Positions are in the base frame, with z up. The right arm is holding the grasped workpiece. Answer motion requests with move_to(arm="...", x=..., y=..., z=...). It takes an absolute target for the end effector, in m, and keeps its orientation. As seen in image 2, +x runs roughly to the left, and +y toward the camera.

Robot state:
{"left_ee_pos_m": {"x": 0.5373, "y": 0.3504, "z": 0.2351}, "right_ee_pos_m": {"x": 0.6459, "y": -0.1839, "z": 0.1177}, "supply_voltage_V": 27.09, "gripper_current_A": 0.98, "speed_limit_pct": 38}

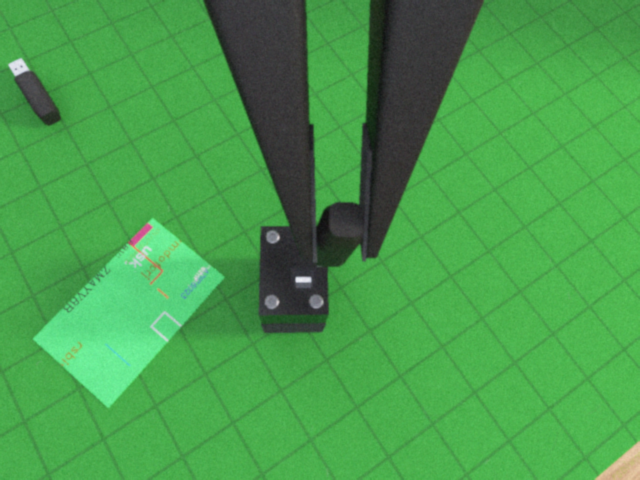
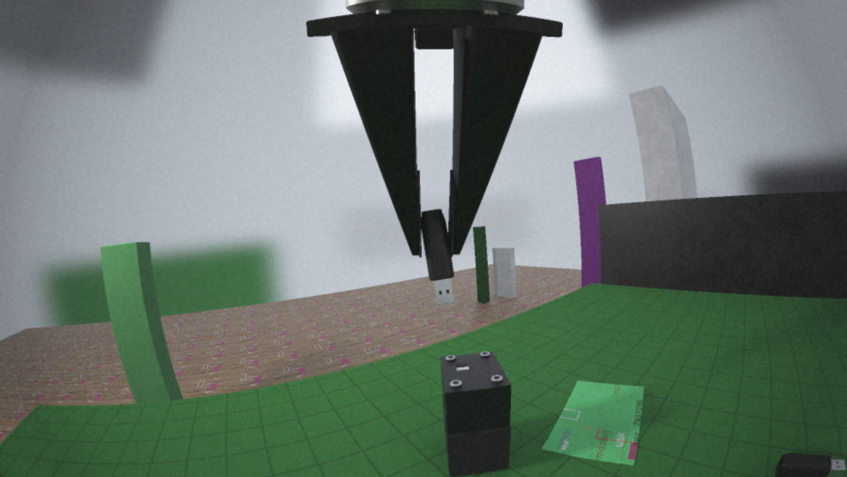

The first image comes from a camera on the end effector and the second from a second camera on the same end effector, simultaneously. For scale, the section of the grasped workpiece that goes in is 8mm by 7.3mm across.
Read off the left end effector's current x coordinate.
0.5373

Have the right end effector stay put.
move_to(arm="right", x=0.6459, y=-0.1839, z=0.1177)
